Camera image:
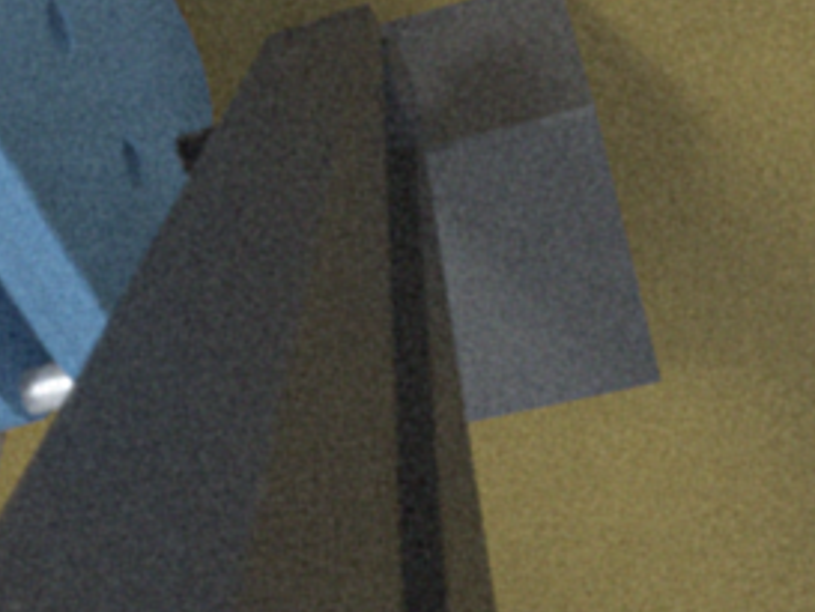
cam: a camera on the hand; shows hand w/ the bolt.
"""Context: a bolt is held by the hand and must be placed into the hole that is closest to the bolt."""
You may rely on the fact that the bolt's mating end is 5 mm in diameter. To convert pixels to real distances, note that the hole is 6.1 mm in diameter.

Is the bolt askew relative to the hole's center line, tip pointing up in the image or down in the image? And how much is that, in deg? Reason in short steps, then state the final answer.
Tip at [182, 155]
20 mm back along its center line: [350, 106]
If it were straight, that would be at [351, 104]
The difference has a component of 1.3 px down in the image
At about 9.2 px/mm, that's 1.3 / 9.2 = 0.1 mm
Its tail end leans asin(0.1 / 20) = 0° that way
Final answer: 0°
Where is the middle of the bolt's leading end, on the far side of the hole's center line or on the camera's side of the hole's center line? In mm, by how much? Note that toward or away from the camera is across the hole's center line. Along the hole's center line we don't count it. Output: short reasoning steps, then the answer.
Tip at [182, 155], hole at [135, 160]
Gap along the axis ≈ 7.0 mm
Pushed straight in, it lands at [126, 172]
Its miss has a component of 12.3 px towards the camera
Scale that way ≈ 2.94 px/mm
Offset = 12.3 / 2.94 = 4.2 mm
Final answer: camera's side, 4.2 mm
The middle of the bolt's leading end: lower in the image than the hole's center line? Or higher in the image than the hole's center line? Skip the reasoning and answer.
lower
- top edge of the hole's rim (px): [128, 135]
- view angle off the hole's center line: 71°
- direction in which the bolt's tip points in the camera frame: [-0.93, 0.26, 0.25]
